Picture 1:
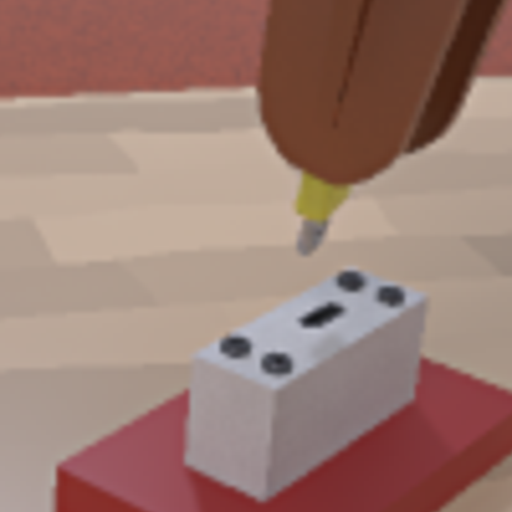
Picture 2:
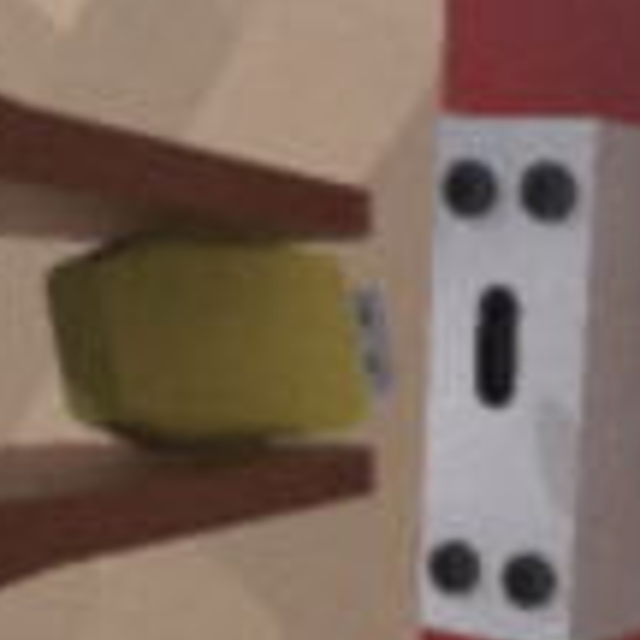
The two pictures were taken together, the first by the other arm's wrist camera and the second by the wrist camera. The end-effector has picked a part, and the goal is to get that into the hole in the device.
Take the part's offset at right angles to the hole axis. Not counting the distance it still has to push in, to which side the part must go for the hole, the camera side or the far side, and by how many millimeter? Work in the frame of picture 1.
To the camera side, 2.0 mm.

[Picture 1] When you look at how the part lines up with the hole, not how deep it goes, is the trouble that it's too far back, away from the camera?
Yes

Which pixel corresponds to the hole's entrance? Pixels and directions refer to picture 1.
(322, 315)

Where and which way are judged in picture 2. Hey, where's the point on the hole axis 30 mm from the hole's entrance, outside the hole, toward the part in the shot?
(233, 354)

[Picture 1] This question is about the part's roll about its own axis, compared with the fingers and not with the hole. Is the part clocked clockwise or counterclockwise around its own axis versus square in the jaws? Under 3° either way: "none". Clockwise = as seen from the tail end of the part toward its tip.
counterclockwise

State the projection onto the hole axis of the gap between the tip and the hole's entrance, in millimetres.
10.6 mm

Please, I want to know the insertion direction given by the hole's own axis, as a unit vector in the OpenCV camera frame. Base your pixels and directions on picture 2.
[0.51, -0.14, 0.85]

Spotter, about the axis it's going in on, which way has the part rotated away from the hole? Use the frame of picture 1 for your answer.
Counterclockwise

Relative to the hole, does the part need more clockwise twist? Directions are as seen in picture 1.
Yes.

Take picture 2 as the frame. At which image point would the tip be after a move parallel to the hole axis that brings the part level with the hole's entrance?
(459, 342)

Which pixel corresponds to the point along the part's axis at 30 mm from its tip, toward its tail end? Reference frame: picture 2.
(125, 342)

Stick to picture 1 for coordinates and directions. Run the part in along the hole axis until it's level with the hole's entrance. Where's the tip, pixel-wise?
(303, 307)

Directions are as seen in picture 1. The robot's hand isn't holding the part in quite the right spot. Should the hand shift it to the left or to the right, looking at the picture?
It should shift it to the right.

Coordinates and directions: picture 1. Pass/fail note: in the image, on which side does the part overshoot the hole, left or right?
Left

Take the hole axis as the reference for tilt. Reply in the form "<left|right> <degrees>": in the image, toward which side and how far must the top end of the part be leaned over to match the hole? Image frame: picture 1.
left 8

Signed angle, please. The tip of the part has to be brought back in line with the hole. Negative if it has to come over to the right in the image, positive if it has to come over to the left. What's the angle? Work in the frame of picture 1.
-8°

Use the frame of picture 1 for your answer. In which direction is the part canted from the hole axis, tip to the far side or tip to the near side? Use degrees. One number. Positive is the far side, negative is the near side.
+3

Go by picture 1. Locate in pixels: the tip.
(309, 244)

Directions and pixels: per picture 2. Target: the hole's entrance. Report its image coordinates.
(496, 347)

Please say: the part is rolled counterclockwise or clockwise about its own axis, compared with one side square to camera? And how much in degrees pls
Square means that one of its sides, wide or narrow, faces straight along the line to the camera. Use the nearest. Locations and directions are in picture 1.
Can't tell exactly from this view: somewhere between 47° clockwise and 4° clockwise. A closer look or another angle would help.

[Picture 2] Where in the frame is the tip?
(376, 344)

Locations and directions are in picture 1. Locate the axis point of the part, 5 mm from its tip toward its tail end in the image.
(317, 215)

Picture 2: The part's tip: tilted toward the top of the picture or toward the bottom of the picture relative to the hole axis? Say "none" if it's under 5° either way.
none
